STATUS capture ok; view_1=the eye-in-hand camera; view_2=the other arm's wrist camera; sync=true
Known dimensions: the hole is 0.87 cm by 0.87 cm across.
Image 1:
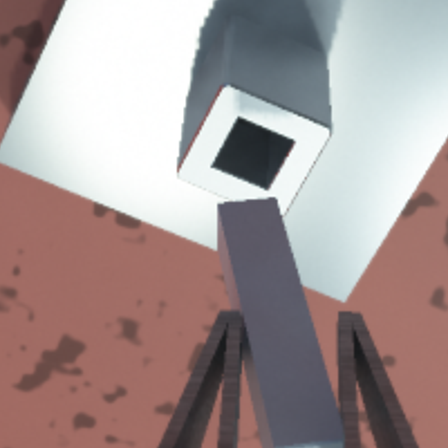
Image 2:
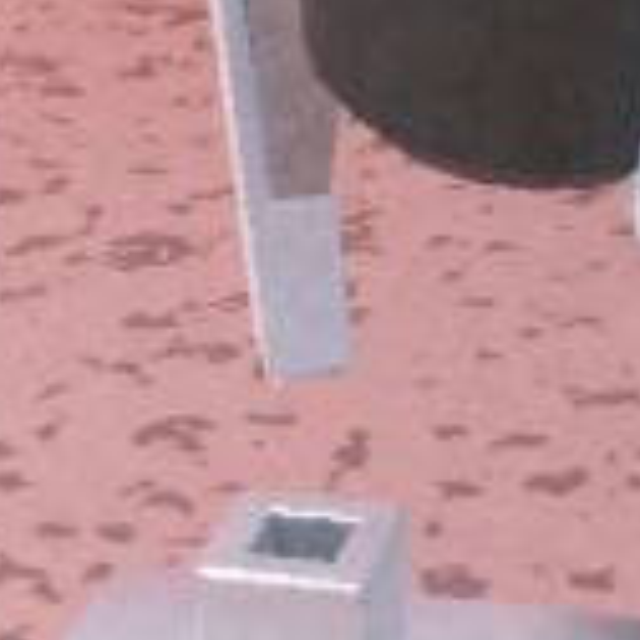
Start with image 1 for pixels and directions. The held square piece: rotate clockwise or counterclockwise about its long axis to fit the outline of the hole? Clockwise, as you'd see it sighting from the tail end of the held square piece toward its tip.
Clockwise

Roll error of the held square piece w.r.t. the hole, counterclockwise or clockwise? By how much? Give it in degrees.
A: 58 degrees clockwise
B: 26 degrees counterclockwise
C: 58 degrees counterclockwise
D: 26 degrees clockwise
B

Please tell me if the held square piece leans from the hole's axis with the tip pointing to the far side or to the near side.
Near side

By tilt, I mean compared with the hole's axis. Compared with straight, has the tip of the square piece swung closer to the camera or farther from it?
closer
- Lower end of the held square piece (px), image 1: (246, 221)
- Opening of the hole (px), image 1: (253, 154)
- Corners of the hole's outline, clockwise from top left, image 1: (238, 117), (294, 141), (267, 189), (212, 166)
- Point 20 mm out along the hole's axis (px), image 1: (250, 232)
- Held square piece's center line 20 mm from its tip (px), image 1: (274, 330)
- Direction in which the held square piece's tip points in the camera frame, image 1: [-0.18, -0.54, 0.82]
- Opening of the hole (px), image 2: (302, 535)
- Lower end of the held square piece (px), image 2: (303, 350)
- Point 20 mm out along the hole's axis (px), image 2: (298, 336)
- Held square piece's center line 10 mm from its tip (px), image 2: (292, 254)
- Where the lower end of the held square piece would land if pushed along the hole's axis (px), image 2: (306, 532)
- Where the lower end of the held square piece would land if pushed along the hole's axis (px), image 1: (249, 150)

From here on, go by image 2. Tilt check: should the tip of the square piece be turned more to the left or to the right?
left

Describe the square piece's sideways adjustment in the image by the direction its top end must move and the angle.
Right, 5°
